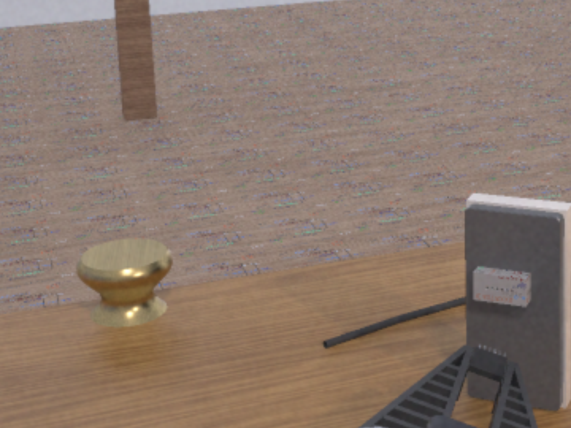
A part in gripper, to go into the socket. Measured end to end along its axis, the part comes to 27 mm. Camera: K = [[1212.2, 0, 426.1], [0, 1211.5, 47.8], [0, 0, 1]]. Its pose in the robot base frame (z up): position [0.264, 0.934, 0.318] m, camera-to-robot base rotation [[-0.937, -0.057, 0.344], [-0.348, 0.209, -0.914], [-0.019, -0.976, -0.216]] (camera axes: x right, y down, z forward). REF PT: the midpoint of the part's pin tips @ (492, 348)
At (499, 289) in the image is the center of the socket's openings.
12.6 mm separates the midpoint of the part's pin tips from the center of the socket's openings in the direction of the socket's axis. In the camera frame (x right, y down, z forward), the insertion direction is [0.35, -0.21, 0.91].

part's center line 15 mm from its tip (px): (488, 362)
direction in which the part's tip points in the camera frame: [0.19, -0.20, 0.96]
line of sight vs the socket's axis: 29°
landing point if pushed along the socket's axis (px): (500, 338)
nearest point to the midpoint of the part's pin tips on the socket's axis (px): (491, 299)
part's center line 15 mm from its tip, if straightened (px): (483, 362)
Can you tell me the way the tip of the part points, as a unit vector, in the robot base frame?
[0.17, -0.99, -0.02]
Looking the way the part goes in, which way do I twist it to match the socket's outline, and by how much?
Counterclockwise, 17°
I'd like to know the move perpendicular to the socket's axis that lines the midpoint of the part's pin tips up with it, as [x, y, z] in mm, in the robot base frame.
[0.2, 0.0, 26.3]
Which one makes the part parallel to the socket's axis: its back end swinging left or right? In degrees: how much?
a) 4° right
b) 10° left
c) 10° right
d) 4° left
b
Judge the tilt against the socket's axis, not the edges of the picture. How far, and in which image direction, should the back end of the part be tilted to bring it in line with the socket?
10° to the left
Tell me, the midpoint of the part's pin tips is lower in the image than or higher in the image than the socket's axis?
lower
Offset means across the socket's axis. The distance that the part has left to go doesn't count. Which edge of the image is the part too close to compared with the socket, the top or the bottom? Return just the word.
bottom
